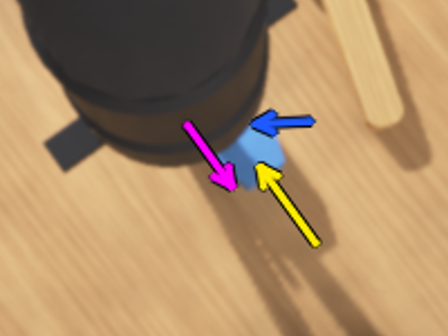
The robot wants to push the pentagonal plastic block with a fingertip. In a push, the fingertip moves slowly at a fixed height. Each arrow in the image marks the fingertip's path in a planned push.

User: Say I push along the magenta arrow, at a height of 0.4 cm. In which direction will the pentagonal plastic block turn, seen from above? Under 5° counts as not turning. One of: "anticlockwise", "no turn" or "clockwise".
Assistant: anticlockwise
